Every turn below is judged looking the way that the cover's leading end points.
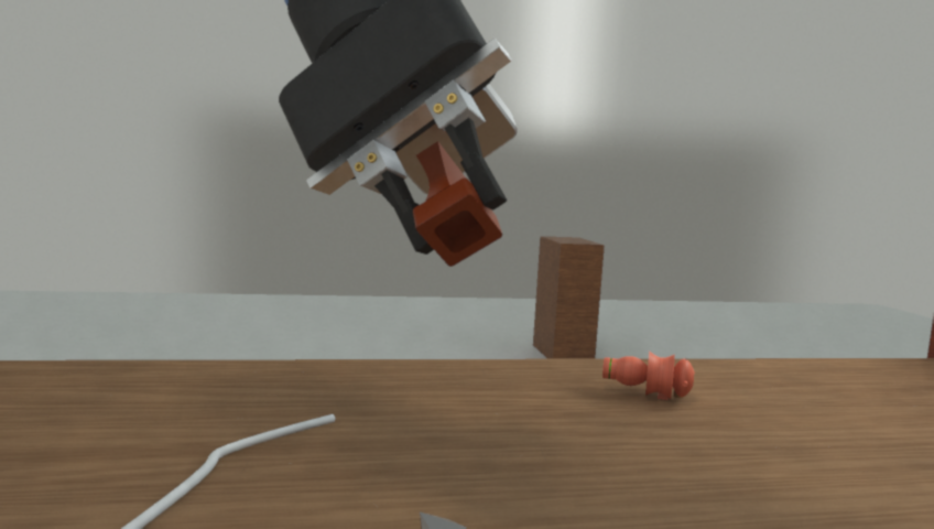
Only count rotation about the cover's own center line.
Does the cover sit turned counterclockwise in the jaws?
yes
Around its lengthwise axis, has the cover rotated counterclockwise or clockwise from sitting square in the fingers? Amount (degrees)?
counterclockwise, 4.0 degrees
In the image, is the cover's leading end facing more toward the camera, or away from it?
toward
